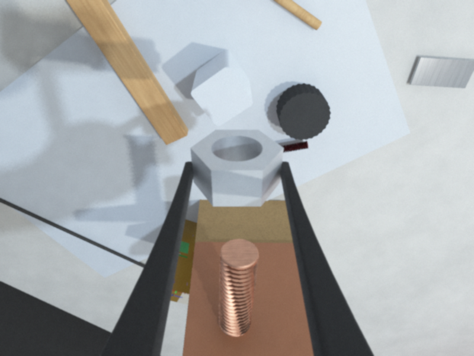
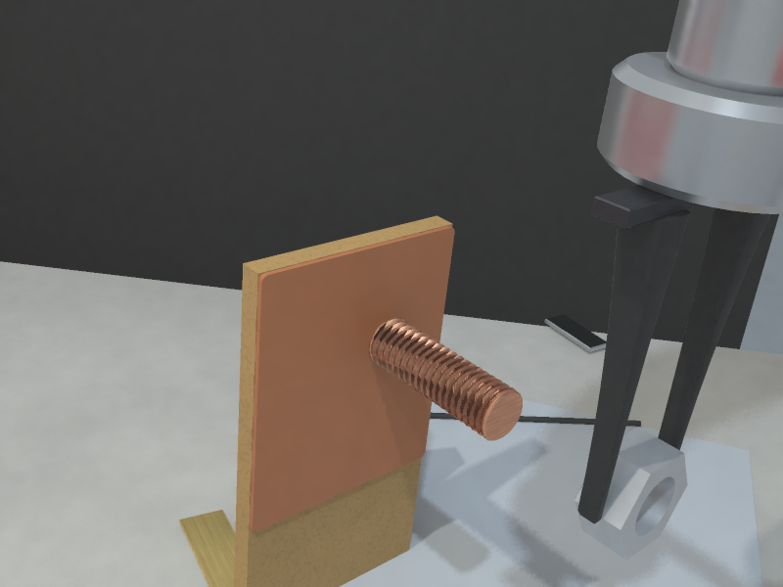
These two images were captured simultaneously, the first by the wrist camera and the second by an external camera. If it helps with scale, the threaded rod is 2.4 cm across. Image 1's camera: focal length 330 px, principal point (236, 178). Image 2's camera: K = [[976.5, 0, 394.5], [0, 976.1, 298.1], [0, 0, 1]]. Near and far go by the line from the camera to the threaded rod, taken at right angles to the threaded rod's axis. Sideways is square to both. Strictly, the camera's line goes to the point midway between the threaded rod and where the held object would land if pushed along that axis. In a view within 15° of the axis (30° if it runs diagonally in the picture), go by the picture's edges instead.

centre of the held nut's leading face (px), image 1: (237, 182)
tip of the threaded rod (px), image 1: (239, 252)
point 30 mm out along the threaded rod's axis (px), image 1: (242, 214)
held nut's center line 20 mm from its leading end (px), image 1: (237, 148)
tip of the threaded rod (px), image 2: (504, 416)
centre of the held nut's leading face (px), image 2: (609, 478)
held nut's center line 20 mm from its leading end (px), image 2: (654, 506)
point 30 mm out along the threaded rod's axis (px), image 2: (560, 453)
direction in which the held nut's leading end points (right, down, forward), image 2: [-0.68, -0.39, 0.62]
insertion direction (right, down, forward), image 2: [-0.65, -0.40, 0.65]
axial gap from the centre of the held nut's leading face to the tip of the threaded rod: 0.0511 m
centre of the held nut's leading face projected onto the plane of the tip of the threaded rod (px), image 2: (510, 414)
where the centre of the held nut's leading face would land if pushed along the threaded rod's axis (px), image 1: (233, 251)
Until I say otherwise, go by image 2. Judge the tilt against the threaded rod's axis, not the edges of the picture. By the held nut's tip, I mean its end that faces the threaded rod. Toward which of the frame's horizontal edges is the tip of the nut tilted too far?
Toward the bottom edge
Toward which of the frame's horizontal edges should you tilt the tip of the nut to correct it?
Toward the top edge
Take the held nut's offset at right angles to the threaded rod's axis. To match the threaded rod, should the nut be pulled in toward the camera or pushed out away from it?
Pulled in
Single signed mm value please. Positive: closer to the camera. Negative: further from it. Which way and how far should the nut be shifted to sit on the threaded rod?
3.0
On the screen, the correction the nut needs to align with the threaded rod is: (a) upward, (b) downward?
(b) downward
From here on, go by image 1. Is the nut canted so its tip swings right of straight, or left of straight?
Right
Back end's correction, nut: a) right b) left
a
